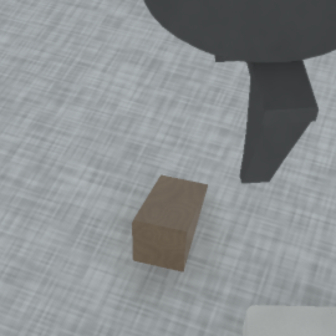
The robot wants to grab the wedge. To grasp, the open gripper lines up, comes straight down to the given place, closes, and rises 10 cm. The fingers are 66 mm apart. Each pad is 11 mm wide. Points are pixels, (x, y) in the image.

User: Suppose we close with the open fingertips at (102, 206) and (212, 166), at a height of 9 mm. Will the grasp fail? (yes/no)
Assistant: yes
